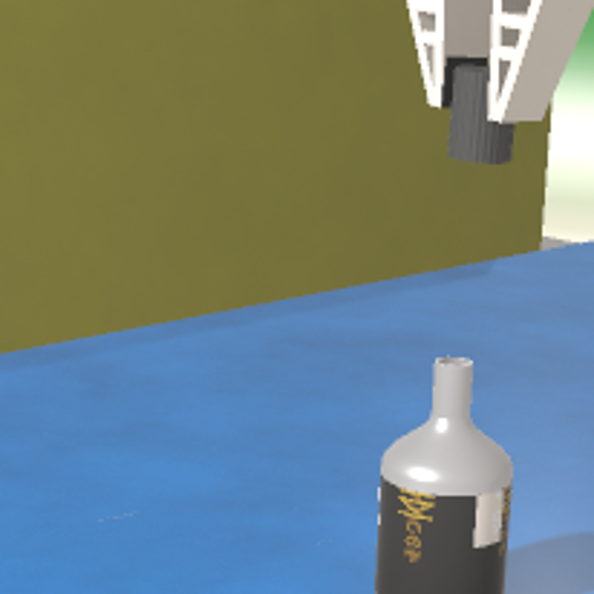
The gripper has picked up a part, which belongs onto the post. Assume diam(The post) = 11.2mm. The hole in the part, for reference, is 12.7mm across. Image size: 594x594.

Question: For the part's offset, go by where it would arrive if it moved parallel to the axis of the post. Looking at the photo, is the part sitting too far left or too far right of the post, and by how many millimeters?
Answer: Too far right, 3.4 mm
